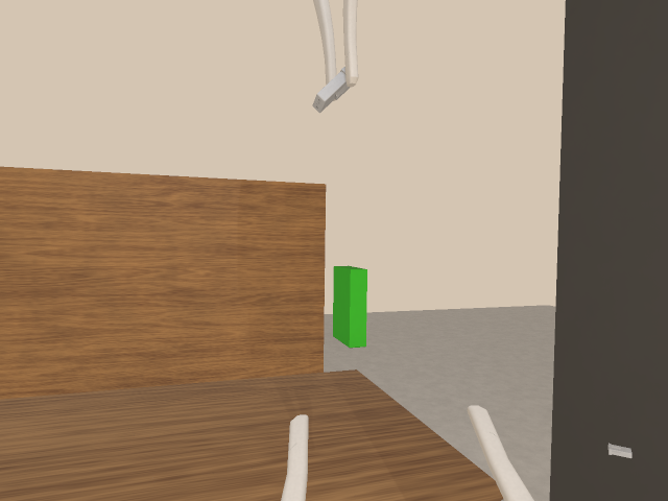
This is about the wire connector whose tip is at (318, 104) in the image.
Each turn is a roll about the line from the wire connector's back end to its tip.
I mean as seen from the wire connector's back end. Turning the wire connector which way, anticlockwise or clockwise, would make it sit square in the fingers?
Anticlockwise

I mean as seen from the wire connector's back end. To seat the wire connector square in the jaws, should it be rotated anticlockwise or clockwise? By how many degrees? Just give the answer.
Anticlockwise, 13°

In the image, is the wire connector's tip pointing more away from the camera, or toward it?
Toward

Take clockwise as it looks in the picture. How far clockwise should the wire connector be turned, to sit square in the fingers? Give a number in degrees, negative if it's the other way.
13
